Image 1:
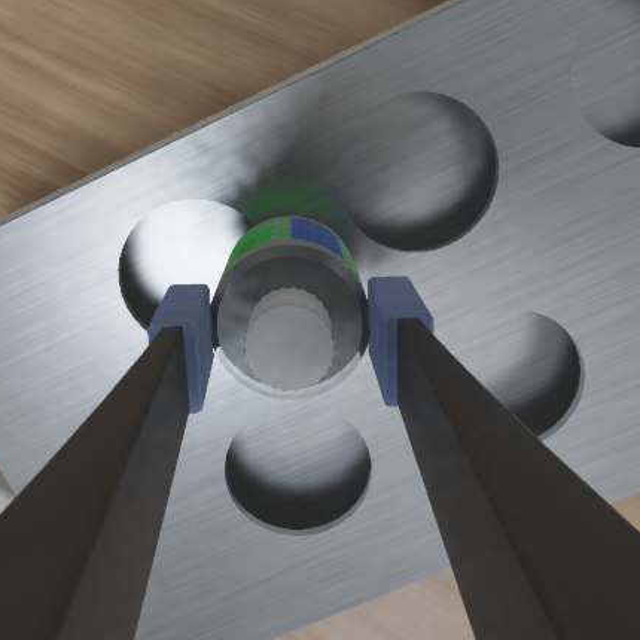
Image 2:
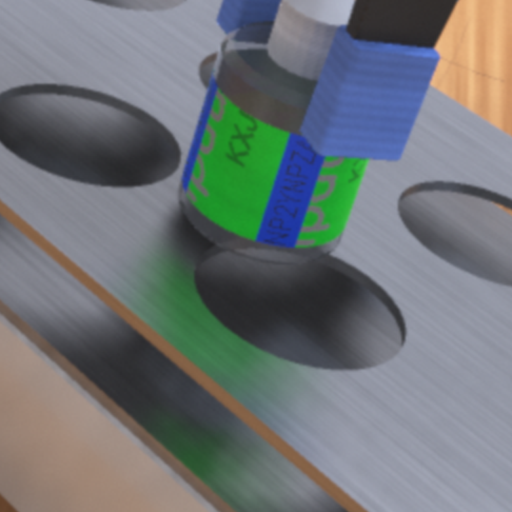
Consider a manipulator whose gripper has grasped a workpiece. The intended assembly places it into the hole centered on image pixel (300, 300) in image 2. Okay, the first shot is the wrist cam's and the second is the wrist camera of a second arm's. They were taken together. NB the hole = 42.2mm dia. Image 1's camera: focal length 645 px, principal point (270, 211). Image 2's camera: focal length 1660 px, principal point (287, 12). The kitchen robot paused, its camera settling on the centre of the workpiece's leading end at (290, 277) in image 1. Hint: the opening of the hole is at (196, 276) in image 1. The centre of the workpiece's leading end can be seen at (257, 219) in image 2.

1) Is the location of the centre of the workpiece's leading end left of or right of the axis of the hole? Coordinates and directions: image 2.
left
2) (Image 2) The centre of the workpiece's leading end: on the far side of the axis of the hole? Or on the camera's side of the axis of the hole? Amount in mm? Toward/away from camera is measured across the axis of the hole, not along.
far side, 21.4 mm
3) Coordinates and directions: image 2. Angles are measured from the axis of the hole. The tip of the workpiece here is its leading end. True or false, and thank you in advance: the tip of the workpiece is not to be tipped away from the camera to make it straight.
True
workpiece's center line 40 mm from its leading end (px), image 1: (289, 331)
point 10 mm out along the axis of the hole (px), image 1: (191, 288)
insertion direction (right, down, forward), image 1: [0.01, -0.20, 0.98]
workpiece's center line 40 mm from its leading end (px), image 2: (313, 48)
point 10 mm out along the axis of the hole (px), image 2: (316, 256)
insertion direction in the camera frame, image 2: [-0.29, 0.88, 0.37]
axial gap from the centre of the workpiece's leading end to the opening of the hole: 1.7 mm
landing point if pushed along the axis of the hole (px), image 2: (255, 226)
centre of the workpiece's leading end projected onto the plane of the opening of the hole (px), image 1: (290, 276)
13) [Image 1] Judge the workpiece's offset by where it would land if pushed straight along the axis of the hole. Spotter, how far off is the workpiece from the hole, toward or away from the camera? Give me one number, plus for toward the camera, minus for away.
+4.1 mm
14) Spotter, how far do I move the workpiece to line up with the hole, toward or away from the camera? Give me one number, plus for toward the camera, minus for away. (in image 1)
-4.1 mm
